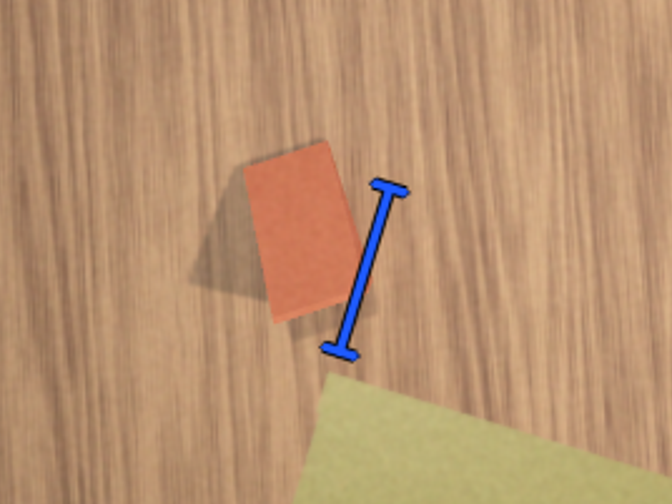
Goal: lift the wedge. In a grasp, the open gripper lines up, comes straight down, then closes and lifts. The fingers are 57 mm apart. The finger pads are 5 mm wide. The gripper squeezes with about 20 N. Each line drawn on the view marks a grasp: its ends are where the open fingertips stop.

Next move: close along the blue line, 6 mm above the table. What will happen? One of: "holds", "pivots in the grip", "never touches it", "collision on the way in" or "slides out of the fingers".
slides out of the fingers
